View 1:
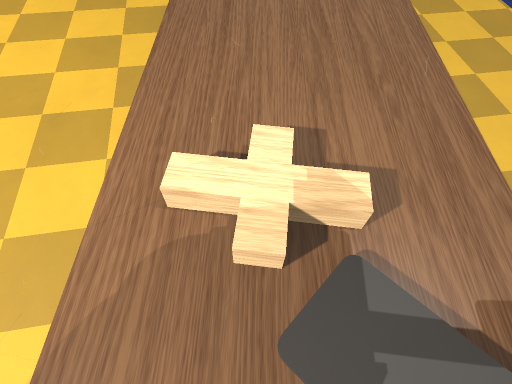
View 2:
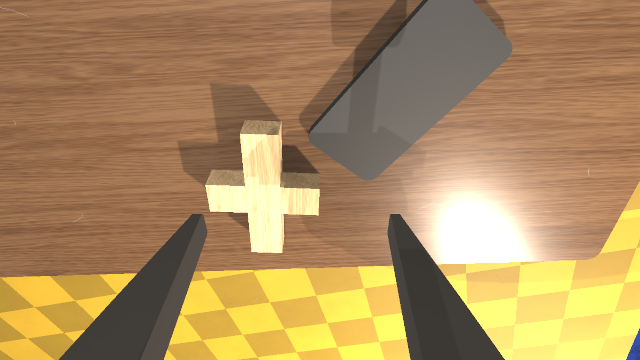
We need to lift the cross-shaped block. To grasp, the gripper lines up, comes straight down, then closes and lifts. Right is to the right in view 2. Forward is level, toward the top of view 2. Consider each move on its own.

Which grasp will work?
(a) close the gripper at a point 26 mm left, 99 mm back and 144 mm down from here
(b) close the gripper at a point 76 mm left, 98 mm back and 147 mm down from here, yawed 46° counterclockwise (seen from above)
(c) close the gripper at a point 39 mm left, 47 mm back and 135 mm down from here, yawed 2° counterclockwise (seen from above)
(c)
